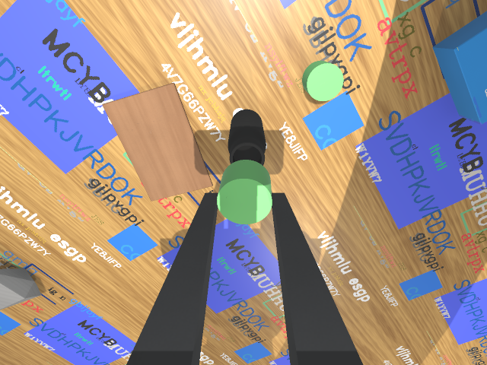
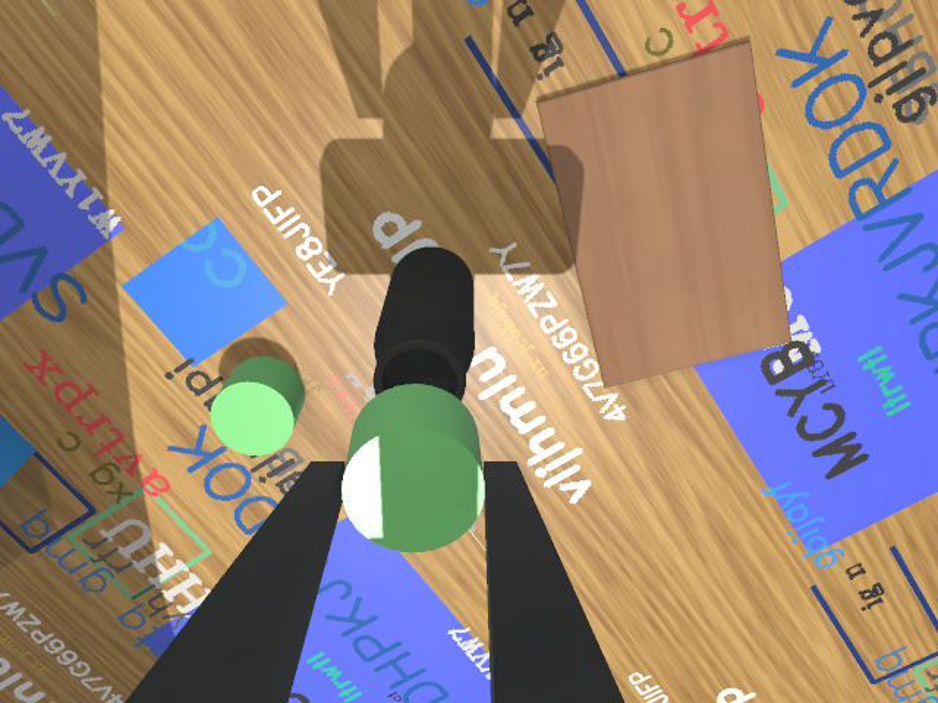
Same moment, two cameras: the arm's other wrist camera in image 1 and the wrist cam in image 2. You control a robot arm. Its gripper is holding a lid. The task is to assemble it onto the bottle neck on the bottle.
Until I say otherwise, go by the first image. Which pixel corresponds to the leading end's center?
[246, 181]
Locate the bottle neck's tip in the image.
[247, 159]
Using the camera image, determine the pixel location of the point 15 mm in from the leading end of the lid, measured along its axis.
[245, 194]
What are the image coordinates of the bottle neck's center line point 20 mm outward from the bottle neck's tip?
[247, 171]
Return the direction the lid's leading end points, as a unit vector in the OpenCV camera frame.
[0.04, -0.51, 0.86]
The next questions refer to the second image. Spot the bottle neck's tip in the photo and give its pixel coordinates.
[419, 383]
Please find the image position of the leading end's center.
[415, 441]
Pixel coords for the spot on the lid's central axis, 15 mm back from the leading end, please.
[414, 473]
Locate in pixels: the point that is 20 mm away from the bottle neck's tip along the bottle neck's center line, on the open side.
[414, 418]
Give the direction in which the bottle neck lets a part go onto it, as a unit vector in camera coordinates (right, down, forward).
[0.00, -0.39, 0.92]
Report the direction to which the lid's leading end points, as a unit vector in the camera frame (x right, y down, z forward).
[-0.04, -0.36, 0.93]
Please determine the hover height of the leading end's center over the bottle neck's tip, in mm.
33.0 mm
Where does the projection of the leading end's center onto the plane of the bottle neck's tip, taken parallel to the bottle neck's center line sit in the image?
[422, 381]
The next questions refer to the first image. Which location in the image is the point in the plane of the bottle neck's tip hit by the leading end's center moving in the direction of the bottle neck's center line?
[245, 159]
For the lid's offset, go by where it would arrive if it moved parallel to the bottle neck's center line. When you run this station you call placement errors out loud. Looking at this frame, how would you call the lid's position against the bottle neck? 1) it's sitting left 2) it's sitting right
1
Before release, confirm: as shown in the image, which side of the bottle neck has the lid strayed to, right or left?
Left
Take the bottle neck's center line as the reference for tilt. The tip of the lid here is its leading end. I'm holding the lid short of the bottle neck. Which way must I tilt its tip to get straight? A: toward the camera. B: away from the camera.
B
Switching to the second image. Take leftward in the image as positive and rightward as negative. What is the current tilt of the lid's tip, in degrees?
2°
